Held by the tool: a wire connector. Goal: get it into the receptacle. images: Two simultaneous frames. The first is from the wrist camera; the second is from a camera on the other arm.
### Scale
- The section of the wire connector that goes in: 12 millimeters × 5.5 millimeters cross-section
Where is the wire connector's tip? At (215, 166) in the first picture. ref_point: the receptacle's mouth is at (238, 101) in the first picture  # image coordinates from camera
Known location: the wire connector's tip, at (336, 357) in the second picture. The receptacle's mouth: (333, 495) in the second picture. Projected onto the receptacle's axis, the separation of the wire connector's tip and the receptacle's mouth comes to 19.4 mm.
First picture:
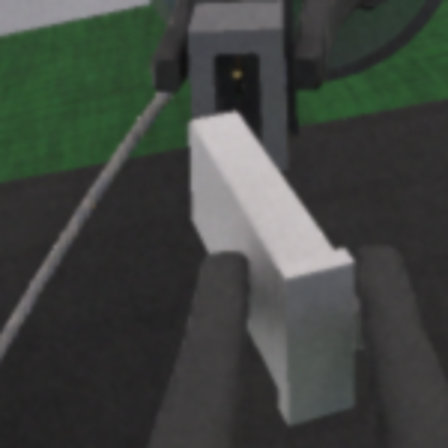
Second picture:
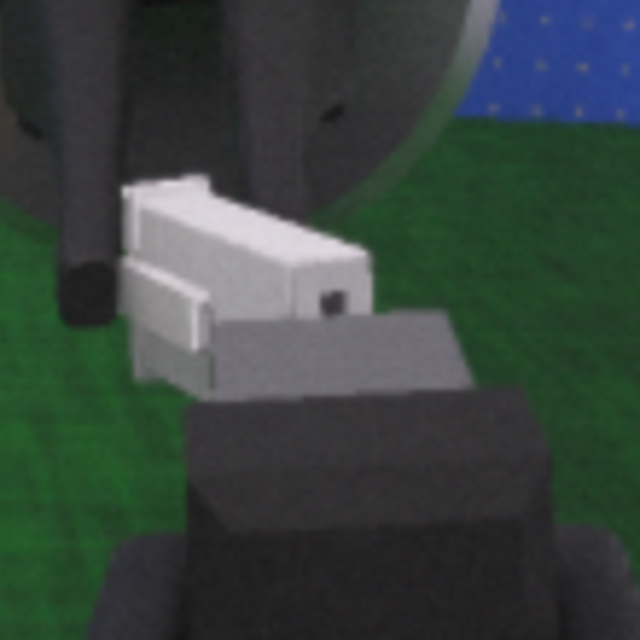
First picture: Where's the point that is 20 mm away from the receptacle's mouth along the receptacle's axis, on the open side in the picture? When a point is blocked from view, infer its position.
(230, 168)
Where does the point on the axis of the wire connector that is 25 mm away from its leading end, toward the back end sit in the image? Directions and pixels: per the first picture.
(298, 307)
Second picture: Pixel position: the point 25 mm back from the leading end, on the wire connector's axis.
(190, 286)
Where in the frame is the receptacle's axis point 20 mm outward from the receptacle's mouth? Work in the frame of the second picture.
(307, 356)
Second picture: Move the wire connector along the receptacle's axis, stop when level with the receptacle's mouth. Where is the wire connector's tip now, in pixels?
(367, 492)
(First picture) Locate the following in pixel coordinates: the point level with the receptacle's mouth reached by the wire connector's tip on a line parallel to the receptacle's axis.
(224, 101)
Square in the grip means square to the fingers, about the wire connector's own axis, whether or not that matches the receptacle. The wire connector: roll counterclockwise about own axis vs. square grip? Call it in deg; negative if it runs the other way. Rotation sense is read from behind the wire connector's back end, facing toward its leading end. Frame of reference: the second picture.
-1
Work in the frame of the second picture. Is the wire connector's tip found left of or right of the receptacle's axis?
right
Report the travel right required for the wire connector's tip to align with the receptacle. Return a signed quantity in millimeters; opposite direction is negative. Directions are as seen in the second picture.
-1.7
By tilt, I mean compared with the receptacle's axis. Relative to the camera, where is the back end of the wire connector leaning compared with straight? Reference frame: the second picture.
Away from the camera
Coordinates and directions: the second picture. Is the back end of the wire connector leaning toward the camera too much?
No
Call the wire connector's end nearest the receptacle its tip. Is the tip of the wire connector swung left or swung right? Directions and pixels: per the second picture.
It's swung right.
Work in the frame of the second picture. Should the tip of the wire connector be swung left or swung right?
It should be swung left.
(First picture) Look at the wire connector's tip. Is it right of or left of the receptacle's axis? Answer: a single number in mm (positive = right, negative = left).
-1.7
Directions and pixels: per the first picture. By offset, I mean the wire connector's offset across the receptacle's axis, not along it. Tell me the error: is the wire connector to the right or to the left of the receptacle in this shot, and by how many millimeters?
To the left, 1.7 millimeters
